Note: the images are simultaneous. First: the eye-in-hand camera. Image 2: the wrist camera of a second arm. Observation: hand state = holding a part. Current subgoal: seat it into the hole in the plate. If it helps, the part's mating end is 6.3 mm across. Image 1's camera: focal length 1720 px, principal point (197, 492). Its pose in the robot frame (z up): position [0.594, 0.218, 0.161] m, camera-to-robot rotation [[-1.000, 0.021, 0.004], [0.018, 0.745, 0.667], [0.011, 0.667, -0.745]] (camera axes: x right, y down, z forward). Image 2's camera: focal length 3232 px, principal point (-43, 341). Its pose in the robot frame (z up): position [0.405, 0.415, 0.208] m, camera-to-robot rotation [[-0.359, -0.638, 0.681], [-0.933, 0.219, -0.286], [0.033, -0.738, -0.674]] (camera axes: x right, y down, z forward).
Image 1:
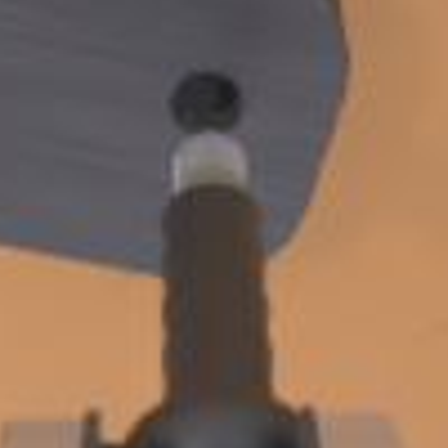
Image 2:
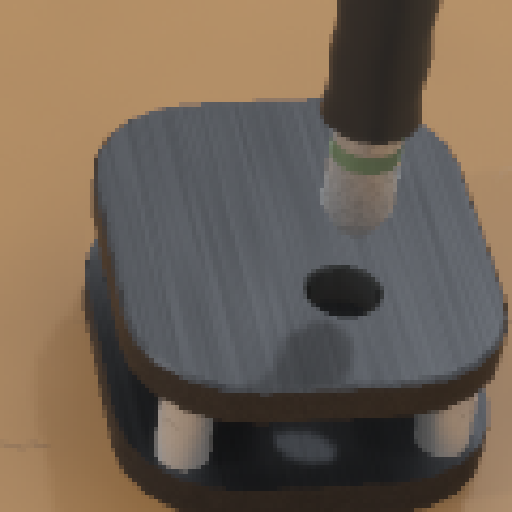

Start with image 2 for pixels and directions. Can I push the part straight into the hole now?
Yes. It's lined up and straight, so push it straight in.
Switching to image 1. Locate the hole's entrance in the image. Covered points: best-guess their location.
(207, 105)
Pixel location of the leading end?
(209, 150)
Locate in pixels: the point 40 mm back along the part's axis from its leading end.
(219, 436)
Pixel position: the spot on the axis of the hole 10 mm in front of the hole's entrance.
(208, 161)
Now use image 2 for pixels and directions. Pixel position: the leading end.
(354, 222)
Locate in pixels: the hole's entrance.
(343, 290)
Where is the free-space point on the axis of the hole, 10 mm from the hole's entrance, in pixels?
(356, 205)
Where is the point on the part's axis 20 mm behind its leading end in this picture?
(382, 40)
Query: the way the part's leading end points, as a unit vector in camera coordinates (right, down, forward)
[-0.03, 0.74, 0.68]
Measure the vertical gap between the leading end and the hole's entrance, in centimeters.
0.82 cm
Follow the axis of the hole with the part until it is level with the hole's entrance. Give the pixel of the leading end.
(343, 291)
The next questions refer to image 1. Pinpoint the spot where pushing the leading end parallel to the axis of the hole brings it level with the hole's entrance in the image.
(208, 105)
